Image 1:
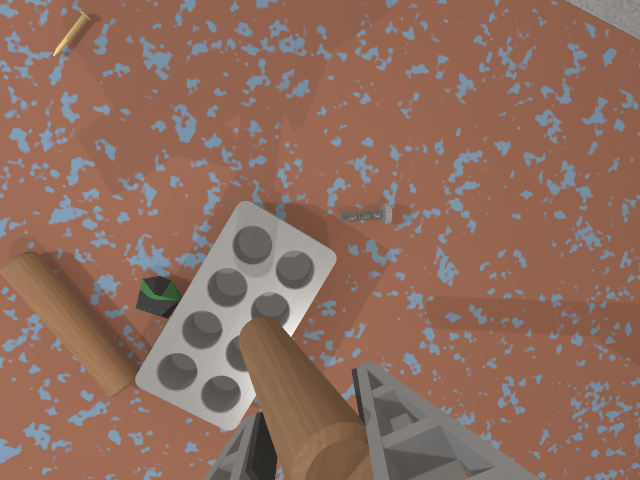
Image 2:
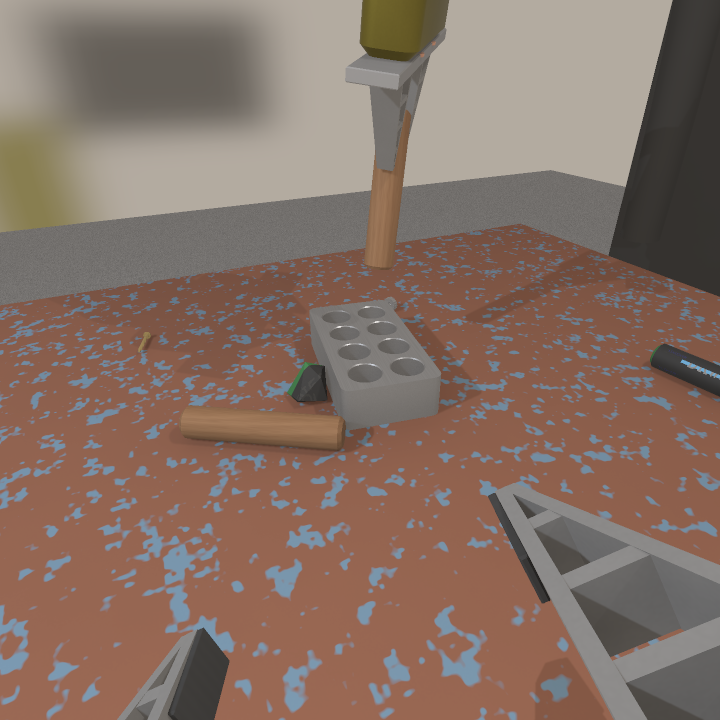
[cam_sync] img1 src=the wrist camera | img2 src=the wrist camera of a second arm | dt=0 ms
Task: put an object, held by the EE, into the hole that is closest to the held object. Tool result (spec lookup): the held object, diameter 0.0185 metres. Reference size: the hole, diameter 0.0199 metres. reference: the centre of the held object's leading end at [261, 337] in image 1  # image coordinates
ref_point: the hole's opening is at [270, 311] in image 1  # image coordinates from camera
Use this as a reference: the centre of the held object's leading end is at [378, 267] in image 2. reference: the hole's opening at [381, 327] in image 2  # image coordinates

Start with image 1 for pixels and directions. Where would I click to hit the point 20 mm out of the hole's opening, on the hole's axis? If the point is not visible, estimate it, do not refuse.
[269, 323]
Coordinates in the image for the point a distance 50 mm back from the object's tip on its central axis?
[289, 387]
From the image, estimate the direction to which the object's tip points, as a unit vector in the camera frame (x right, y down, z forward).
[-0.31, -0.03, 0.95]
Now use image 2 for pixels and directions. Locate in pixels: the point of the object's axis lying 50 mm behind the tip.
[387, 184]
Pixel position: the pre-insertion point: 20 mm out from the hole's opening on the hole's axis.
[382, 300]
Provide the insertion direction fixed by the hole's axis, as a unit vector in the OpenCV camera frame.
[0.01, 0.86, 0.51]
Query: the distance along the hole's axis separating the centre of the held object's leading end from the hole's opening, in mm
42.8 mm
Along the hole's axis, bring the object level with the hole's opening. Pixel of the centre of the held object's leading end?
[377, 328]
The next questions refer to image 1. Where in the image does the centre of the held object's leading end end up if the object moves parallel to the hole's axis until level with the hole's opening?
[265, 309]
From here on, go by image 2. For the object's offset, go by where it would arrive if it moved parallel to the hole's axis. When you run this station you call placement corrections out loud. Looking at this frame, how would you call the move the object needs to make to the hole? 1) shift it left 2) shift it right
2
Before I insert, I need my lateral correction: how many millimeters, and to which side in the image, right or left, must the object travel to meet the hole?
2.8 mm, right
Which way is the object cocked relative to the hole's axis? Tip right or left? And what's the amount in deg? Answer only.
left, 6°
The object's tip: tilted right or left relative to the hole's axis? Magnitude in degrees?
left, 6°
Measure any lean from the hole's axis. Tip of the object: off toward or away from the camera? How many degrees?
Toward, 11°
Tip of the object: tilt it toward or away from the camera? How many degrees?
Away, 11°
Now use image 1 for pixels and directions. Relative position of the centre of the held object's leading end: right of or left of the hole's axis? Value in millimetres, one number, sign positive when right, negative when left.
-2.8
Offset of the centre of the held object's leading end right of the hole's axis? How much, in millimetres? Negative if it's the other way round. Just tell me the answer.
-2.8
